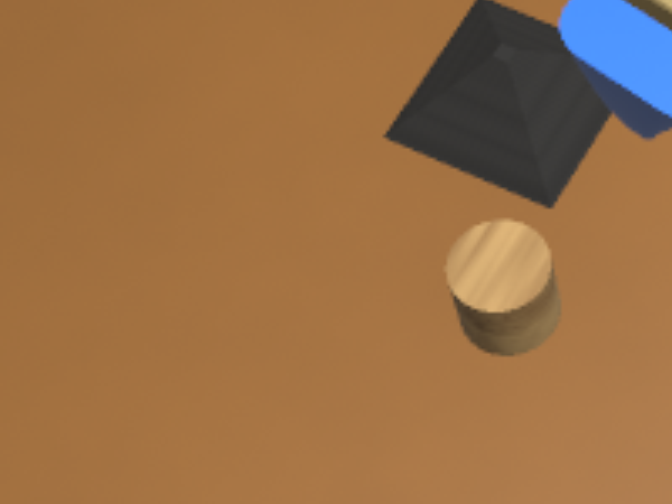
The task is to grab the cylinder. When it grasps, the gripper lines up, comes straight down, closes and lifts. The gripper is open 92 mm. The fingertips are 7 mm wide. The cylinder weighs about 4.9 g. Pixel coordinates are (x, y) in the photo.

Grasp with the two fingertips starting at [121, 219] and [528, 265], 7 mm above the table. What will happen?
A finger hits the cylinder on the way in.
